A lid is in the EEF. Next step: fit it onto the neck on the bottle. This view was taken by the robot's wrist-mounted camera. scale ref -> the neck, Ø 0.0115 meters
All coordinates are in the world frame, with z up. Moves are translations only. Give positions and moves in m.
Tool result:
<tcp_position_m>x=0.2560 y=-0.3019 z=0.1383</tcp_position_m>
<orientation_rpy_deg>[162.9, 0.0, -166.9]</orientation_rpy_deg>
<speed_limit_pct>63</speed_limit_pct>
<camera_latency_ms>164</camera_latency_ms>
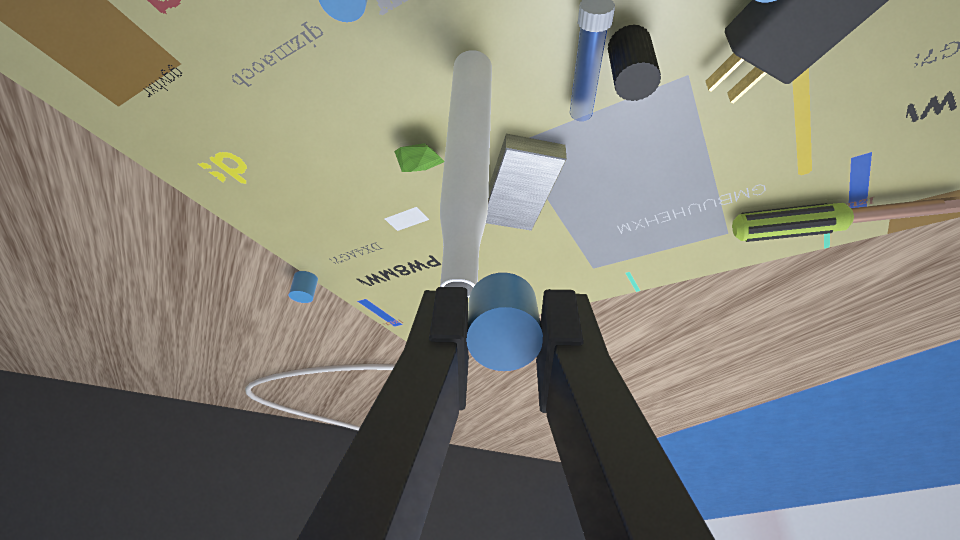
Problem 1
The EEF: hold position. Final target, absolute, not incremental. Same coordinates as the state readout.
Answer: x=0.2560 y=-0.3019 z=0.1383

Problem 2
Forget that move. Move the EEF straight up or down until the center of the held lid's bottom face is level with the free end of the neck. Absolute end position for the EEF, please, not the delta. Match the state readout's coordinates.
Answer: x=0.2560 y=-0.3019 z=0.1201
